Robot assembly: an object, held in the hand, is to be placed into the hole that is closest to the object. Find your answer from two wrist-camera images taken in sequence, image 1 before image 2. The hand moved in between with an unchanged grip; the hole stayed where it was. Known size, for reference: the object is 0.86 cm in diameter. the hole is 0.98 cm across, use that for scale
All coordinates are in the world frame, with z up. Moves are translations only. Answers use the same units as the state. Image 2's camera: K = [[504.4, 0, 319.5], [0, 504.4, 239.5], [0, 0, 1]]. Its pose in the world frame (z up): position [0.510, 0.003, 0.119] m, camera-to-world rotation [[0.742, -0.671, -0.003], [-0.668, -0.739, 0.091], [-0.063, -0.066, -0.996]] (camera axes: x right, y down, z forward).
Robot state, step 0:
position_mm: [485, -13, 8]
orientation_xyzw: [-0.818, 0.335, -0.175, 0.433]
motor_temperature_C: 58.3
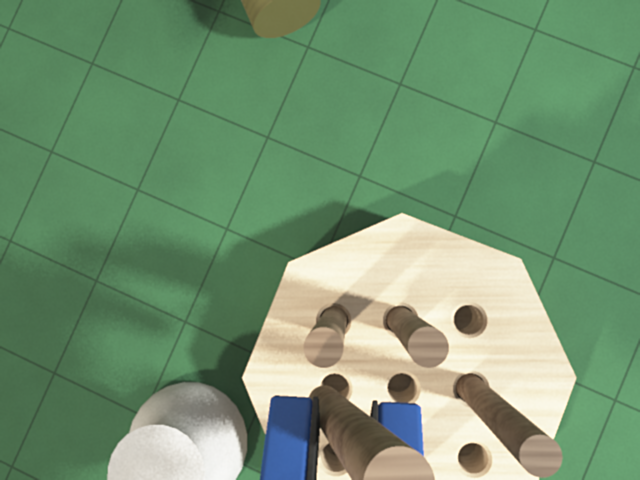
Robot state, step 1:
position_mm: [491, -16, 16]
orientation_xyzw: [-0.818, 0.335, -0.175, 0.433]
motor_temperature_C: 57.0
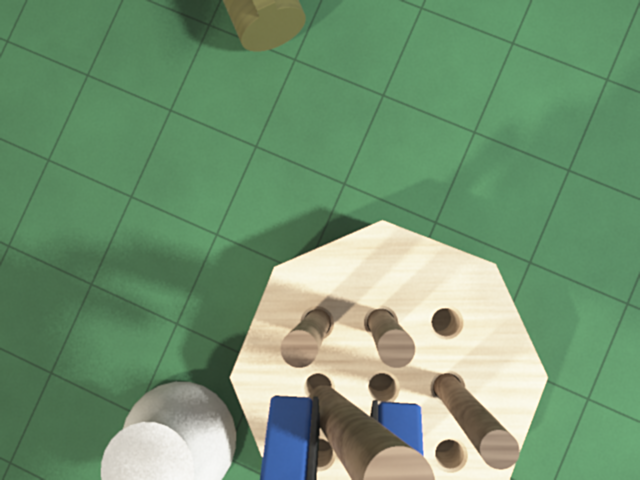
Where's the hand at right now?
[491, -16, 16]

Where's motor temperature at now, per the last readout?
57.0 C

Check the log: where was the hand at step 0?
[485, -13, 8]

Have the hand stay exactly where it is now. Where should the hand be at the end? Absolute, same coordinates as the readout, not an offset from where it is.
[491, -16, 16]
